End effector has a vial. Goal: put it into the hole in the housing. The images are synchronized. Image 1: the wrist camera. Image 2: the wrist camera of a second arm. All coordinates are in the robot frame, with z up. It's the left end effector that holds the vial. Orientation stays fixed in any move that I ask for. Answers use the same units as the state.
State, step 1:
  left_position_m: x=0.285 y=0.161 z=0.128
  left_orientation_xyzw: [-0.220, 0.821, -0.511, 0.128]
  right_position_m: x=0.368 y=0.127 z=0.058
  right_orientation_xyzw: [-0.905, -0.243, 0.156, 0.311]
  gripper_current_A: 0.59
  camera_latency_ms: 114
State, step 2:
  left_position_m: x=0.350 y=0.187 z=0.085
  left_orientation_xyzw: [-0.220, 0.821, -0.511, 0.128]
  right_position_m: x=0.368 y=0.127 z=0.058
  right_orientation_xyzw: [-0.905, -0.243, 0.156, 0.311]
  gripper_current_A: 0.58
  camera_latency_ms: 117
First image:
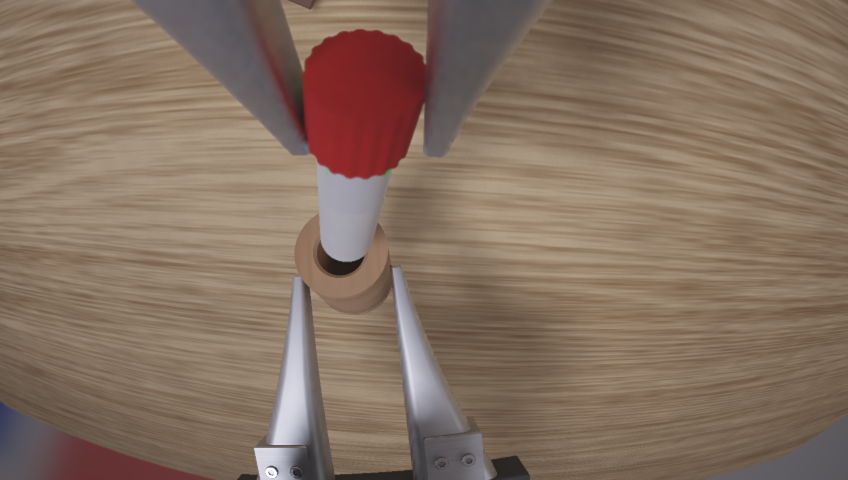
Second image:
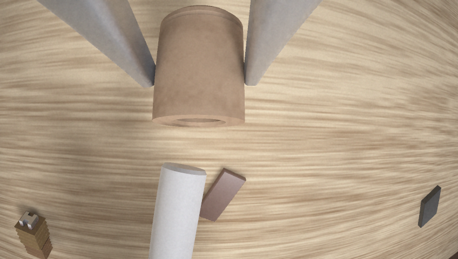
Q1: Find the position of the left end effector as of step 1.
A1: x=0.285 y=0.161 z=0.128
